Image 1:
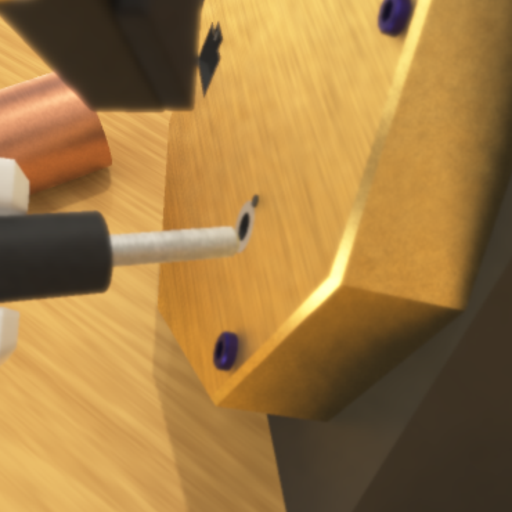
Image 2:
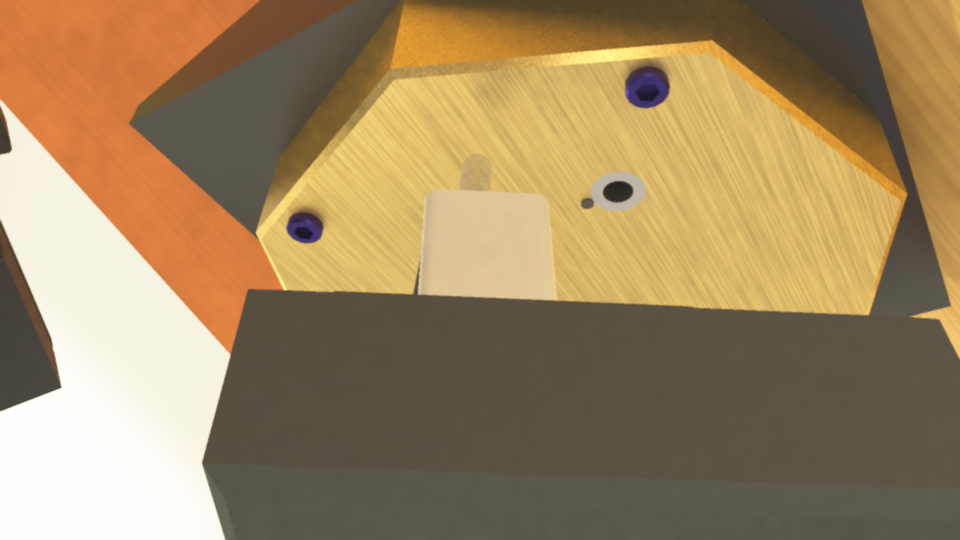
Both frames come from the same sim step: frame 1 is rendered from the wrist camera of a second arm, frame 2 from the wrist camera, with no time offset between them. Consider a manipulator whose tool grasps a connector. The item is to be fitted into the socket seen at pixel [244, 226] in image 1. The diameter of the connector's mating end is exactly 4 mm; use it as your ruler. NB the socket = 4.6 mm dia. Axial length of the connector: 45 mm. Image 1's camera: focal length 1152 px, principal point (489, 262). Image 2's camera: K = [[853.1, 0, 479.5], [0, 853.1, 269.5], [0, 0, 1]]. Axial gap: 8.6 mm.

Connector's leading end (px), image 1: (235, 241)
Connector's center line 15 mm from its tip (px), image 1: (123, 250)
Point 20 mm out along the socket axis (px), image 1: (114, 197)
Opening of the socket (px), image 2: (618, 191)
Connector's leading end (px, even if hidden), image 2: (477, 165)
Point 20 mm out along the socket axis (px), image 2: (624, 294)
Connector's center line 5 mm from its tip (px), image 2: (475, 182)
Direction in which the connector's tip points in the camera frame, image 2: [0.05, -0.53, 0.84]
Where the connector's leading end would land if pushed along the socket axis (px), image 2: (481, 124)
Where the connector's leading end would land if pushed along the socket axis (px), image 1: (295, 254)
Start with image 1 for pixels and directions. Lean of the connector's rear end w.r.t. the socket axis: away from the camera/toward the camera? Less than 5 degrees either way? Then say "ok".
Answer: Toward
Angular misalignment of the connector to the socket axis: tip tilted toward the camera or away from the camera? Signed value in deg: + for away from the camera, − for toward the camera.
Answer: 7
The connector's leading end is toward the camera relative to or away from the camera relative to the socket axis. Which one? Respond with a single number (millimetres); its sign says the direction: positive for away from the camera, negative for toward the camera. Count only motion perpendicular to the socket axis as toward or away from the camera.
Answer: -23.9
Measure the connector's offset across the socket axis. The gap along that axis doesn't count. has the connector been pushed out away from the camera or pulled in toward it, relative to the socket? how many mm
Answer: pulled in toward the camera, 23.9 mm
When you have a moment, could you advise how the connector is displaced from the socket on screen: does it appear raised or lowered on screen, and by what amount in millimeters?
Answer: Lowered, 2.3 mm
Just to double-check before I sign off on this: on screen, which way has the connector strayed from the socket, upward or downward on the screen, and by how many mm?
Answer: Downward, 2.3 mm
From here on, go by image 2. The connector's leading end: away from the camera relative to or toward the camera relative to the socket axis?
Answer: Toward
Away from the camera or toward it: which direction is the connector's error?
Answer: Toward the camera.
